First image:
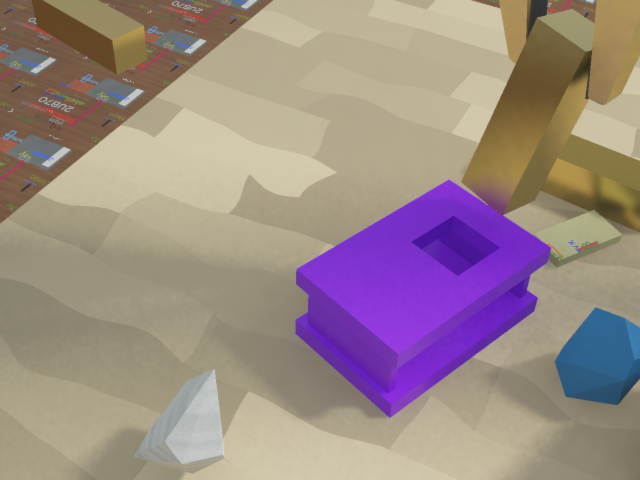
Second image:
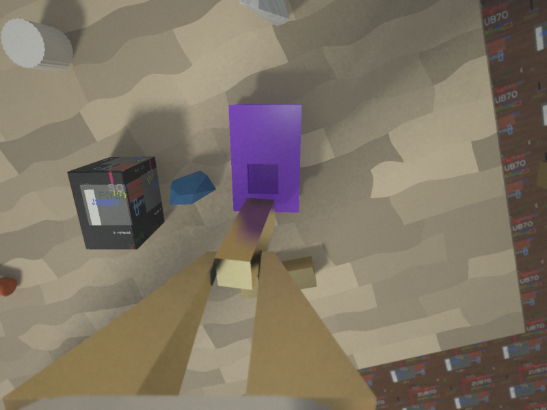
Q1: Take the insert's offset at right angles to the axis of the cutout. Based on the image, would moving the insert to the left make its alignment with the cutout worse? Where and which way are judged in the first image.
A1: No
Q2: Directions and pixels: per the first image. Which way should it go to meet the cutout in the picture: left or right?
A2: Left
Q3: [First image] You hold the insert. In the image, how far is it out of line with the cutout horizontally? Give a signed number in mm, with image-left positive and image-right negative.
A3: -9.6 mm
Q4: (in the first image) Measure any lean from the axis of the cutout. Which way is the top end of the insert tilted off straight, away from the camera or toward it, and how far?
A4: Away from the camera, 5 degrees
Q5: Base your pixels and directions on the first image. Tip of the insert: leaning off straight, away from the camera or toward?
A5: Toward
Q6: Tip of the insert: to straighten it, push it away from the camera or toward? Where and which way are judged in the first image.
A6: Away
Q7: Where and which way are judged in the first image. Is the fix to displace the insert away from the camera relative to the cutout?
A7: No
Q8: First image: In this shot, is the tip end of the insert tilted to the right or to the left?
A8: It's tilted to the left.
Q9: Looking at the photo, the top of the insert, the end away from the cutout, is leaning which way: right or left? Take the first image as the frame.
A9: right
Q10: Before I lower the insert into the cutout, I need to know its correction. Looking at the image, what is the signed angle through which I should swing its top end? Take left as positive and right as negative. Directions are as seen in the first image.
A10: 13°
